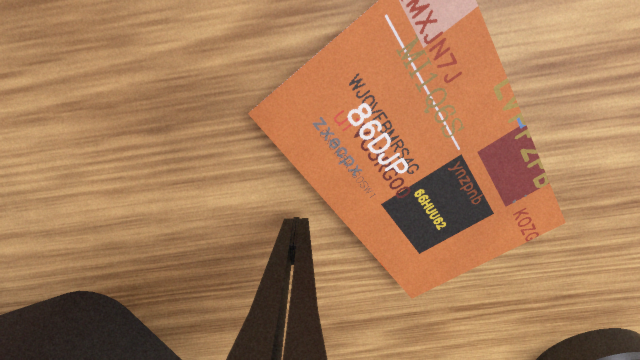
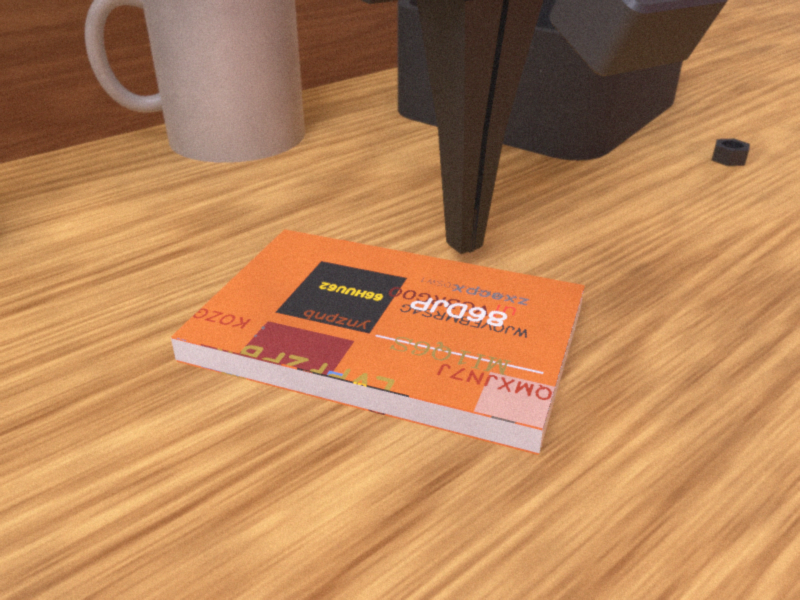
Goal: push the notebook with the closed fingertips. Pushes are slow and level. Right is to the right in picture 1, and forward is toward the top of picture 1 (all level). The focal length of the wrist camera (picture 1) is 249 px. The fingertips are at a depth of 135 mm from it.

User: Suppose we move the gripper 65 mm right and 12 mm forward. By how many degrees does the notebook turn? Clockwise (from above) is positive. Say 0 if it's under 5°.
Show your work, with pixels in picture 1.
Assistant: The push goes from (296, 225) to (419, 205).
In picture 1, it goes mostly right.
The center of mass is at (420, 169).
The push's line passes below the center of mass.
Pushing right, below the center of mass, turns it counterclockwise.
Answer: -22
